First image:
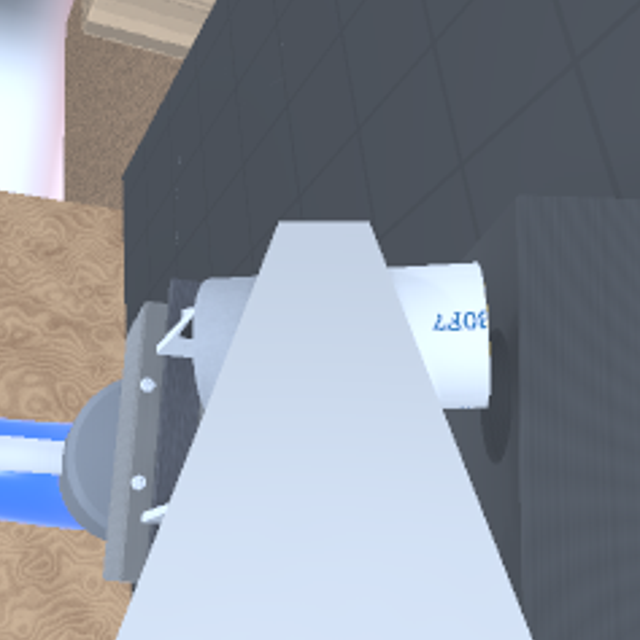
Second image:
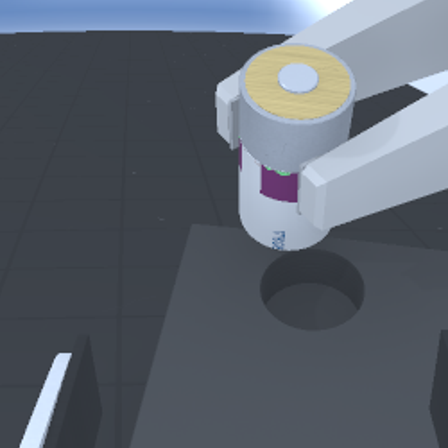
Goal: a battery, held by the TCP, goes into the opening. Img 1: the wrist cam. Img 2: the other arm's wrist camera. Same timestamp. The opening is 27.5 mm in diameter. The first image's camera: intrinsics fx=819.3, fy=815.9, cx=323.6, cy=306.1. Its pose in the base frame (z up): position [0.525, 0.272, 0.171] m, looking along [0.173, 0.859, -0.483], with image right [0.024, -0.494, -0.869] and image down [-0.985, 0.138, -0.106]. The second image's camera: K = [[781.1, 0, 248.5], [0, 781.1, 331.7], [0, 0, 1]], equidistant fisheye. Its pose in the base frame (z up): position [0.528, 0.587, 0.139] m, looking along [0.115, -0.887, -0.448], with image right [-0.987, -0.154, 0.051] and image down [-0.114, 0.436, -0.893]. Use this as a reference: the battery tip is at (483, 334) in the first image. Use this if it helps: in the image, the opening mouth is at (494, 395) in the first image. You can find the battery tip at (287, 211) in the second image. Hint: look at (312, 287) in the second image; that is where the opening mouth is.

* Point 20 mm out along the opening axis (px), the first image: (395, 392)
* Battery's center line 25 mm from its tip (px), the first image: (344, 341)
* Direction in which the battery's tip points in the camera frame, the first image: [0.99, -0.06, -0.11]
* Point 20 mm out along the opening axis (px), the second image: (315, 235)
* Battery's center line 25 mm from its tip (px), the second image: (292, 152)
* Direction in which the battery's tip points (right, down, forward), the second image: [-0.01, 0.45, 0.89]
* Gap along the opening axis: 7 mm
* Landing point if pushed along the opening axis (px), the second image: (286, 228)
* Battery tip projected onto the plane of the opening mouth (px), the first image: (520, 335)
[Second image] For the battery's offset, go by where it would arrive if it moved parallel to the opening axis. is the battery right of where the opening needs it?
no
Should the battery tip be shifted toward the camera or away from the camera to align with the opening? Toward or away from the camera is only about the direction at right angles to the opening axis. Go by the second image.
Toward
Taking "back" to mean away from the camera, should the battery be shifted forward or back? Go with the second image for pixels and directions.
forward
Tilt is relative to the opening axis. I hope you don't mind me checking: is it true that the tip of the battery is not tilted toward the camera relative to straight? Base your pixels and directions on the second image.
Yes
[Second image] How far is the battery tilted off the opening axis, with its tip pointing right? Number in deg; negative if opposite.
-2.7
